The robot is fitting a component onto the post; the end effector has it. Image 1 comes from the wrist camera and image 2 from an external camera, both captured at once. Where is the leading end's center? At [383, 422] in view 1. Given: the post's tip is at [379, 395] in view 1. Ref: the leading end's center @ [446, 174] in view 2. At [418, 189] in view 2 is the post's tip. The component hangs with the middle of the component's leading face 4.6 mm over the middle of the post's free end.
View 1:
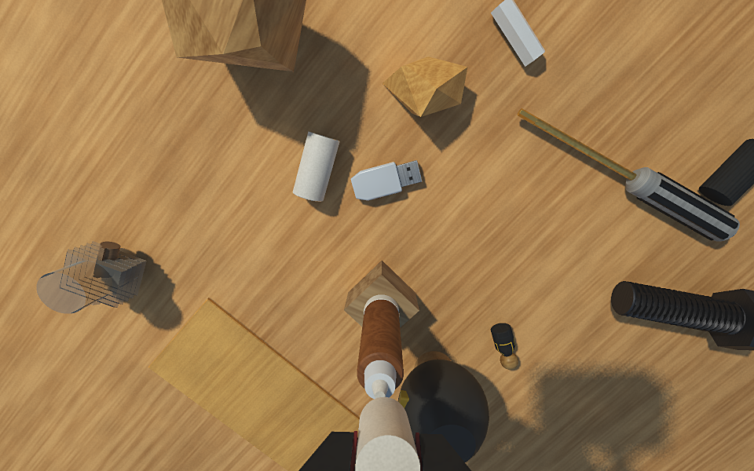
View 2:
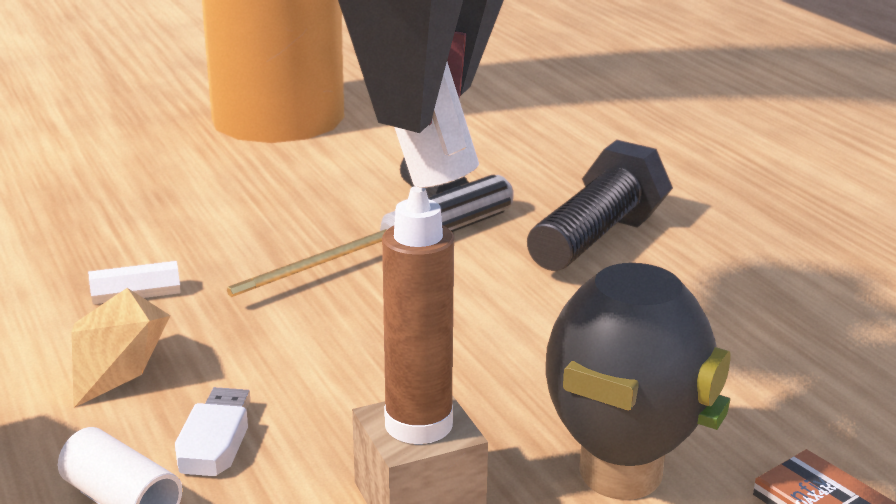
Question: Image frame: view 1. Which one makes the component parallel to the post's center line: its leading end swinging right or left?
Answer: right
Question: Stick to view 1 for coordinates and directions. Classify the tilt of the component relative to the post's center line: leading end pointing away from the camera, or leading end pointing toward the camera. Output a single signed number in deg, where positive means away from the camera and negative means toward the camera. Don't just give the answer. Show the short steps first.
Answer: If it were straight, the component would be seen about 40° from end-on
It's seen about 20° from end-on
Its back end leans 40 - 20 = 20° toward the camera, so its leading end points away from the camera
Answer: 20
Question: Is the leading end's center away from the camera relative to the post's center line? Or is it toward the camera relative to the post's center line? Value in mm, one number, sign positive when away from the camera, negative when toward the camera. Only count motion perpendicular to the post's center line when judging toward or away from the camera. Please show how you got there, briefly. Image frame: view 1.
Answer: View 1: leading end at [383, 422], post at [379, 395]
View 2: leading end at [446, 174], post at [418, 189]
Let g be the gap along the axis, d the offset away from view 1's camera, and s the offset to the right in view 1
s ≈ 1.5 mm
In view 1 it looks 8.4 mm out along the axis: 0.59 g + 0.81 d - 0.01 s = 8.4
In view 2 it looks 3.6 mm out along the axis: 0.91 g - 0.17 d + 0.39 s = 3.6
Solving: g = 4.6 mm, d = 7.0 mm
Answer: 7.0
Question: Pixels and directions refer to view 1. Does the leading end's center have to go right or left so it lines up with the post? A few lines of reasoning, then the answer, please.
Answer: Leading end at [383, 422], post at [379, 395]
Gap along the axis ≈ 4.6 mm
Pushed straight on, it lands at [383, 413]
Its miss has a component of 4.1 px right
Scale that way ≈ 2.78 px/mm
Offset = 4.1 / 2.78 = 1.5 mm
Answer: left
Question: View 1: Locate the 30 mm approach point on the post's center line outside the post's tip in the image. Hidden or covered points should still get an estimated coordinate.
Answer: [378, 464]
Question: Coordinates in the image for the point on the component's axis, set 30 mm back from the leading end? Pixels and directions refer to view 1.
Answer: [387, 463]
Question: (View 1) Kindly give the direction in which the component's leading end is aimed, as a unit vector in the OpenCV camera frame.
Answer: [-0.01, 0.12, 0.99]
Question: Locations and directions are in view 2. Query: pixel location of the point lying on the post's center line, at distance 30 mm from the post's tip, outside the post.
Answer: [417, 75]
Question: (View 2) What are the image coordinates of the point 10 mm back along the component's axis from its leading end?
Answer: [434, 136]
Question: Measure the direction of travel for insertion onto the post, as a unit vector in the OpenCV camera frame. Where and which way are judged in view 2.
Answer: [-0.01, 0.88, 0.47]
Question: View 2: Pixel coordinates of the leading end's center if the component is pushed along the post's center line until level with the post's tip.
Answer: [446, 191]
